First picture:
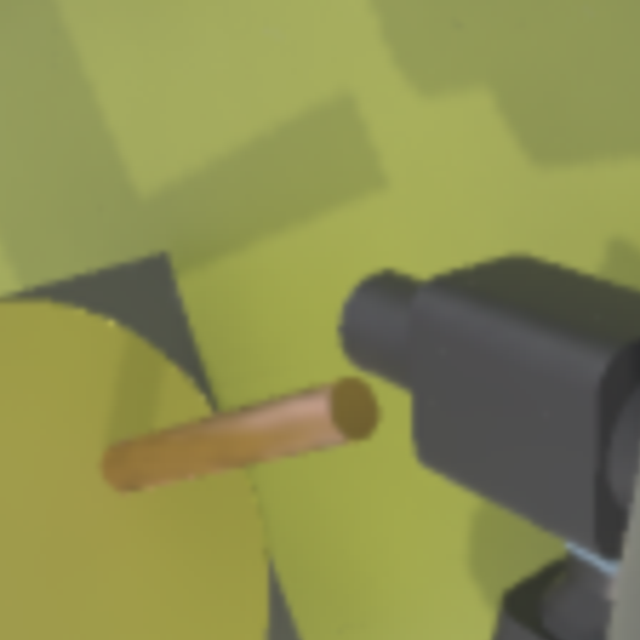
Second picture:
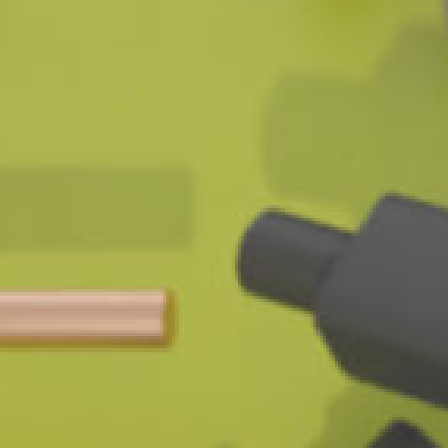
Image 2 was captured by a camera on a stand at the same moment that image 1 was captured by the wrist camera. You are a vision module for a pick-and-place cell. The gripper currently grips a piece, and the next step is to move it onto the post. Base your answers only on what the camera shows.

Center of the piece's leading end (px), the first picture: (380, 320)
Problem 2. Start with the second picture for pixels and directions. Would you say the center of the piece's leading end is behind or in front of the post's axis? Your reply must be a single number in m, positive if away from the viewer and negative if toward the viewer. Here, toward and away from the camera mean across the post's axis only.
0.0040
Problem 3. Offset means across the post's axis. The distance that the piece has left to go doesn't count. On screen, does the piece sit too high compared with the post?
Yes
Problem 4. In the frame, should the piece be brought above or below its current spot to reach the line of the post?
Below
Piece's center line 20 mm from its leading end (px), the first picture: (474, 360)
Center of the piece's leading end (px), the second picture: (262, 251)
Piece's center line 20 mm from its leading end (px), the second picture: (366, 284)
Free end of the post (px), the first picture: (354, 408)
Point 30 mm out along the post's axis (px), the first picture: (500, 372)
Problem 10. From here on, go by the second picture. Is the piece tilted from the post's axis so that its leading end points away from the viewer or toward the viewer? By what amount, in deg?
22 deg away
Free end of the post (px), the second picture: (169, 319)
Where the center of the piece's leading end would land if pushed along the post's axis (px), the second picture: (176, 251)
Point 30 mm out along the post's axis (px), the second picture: (359, 319)
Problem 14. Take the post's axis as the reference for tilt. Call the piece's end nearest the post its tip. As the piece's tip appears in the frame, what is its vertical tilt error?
Tip tilted up
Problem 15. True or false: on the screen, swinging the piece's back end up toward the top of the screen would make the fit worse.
False
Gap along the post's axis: 0.0138 m
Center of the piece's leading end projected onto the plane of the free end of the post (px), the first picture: (318, 340)
